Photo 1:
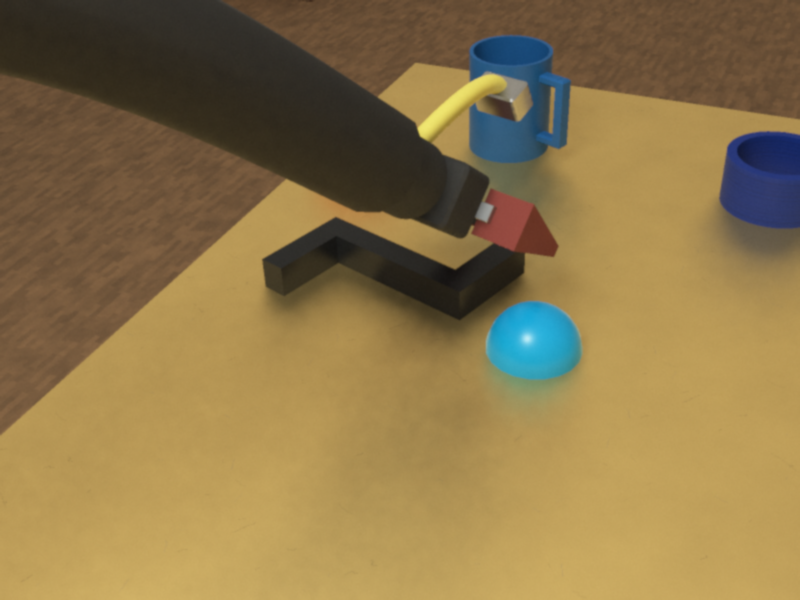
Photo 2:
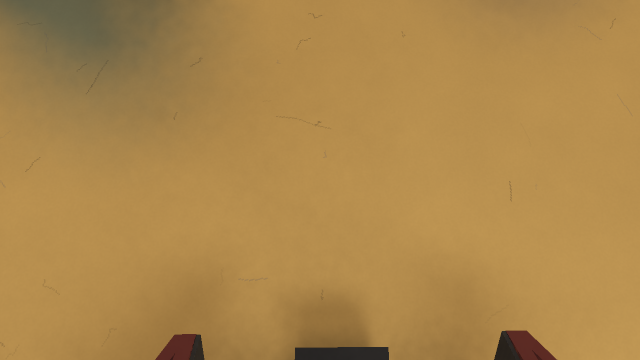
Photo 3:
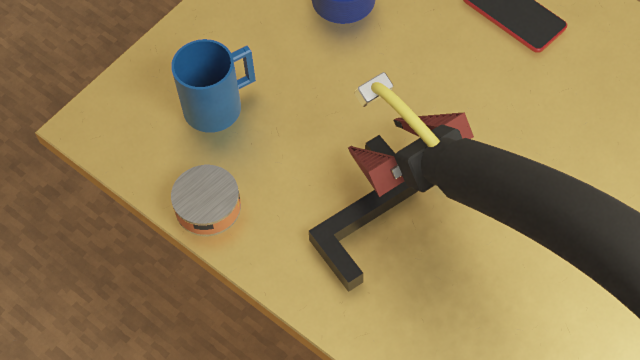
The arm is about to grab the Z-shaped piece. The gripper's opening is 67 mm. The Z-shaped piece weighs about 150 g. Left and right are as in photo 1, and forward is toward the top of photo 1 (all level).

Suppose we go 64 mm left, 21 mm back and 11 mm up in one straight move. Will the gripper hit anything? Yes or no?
No
